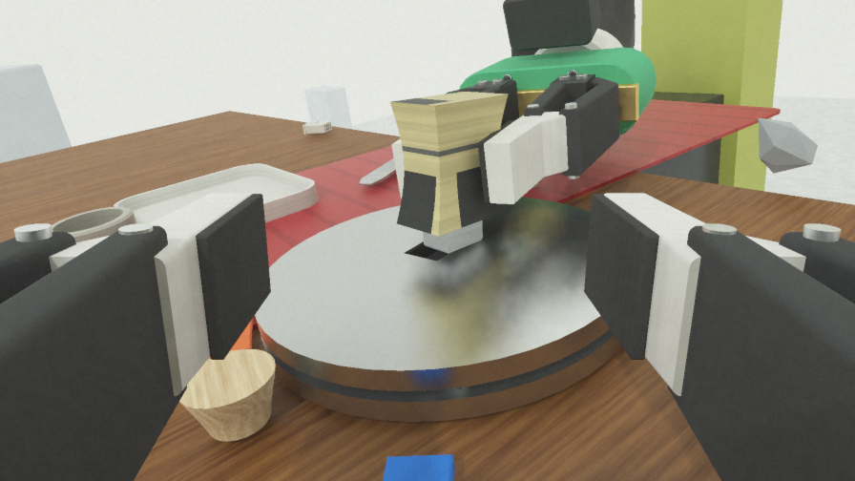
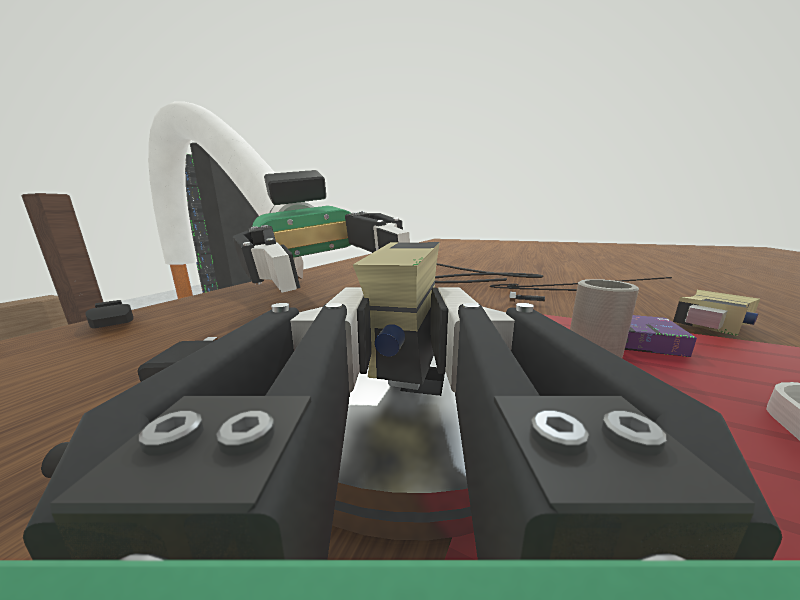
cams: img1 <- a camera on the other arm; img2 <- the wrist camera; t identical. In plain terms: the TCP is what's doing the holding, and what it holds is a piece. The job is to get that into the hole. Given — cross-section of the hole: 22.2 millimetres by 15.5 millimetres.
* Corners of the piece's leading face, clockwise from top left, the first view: [425, 245], [457, 233], [481, 240], [448, 253]
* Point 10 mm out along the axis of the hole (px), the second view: [424, 358]
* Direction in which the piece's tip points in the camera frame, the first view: [0.03, 0.94, 0.34]
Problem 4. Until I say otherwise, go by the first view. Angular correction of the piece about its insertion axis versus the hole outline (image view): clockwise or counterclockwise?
counterclockwise
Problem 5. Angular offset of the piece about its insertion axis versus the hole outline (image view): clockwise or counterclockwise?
clockwise
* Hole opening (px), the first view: [439, 245]
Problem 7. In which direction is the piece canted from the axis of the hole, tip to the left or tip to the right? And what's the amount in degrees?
Left, 6°
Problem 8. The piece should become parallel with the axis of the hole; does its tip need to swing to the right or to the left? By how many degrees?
Right, 6°
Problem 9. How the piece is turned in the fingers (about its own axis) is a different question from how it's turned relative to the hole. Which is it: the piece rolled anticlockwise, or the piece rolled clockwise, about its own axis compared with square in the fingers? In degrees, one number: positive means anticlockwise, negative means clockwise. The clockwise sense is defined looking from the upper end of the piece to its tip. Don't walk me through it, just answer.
-17
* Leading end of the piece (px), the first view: [453, 243]
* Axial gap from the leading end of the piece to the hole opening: 1.7 mm
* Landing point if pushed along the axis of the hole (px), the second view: [409, 378]
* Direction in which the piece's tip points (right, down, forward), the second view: [0.06, 0.92, 0.39]
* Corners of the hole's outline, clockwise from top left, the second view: [411, 365], [443, 368], [439, 394], [402, 390]
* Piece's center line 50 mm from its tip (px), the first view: [450, 113]
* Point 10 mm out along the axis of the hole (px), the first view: [436, 221]
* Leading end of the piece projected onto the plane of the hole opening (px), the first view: [453, 246]
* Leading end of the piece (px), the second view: [409, 375]
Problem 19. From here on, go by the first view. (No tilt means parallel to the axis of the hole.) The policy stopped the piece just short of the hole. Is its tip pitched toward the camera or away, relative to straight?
Its tip is pitched toward the camera.
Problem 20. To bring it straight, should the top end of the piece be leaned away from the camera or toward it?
Lean it 3 degrees toward the camera.
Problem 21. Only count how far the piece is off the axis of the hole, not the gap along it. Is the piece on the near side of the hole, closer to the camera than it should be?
Yes
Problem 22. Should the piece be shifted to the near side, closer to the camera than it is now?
No
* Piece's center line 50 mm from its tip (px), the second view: [402, 266]
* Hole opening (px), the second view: [424, 378]
